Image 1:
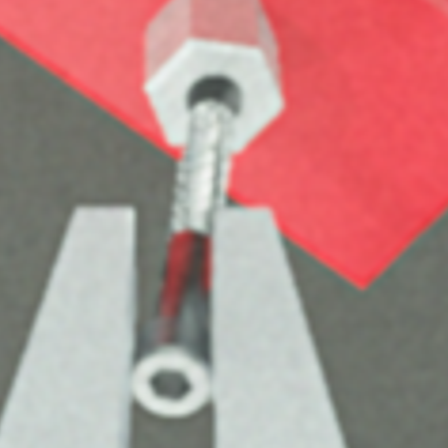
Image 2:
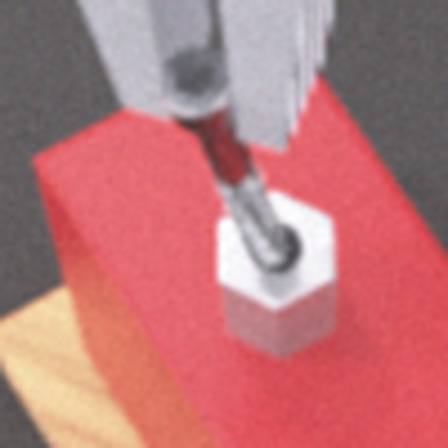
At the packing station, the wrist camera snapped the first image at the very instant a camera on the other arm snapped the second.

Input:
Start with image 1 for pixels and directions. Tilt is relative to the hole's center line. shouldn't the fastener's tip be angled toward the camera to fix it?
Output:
no
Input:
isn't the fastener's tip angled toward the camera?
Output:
yes
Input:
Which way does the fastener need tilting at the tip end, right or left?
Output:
Left
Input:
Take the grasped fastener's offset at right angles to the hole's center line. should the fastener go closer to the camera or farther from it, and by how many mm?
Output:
closer to the camera, 1 mm
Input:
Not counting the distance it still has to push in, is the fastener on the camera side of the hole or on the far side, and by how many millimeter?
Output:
On the far side, 1 mm.
